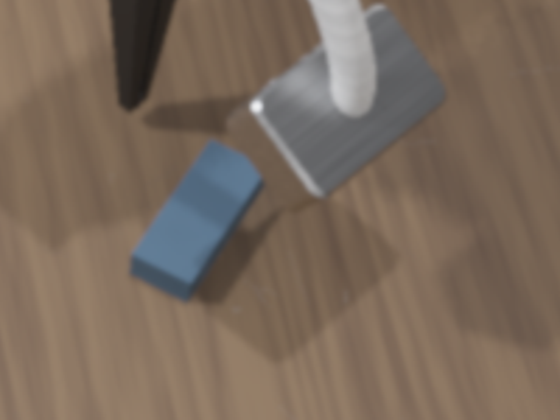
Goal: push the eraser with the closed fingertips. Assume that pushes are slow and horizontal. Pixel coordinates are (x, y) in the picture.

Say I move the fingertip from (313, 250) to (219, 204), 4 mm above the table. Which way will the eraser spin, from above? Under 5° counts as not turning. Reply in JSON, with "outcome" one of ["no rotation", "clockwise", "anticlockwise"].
{"outcome": "anticlockwise"}

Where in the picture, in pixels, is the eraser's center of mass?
(199, 220)

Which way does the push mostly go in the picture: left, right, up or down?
left
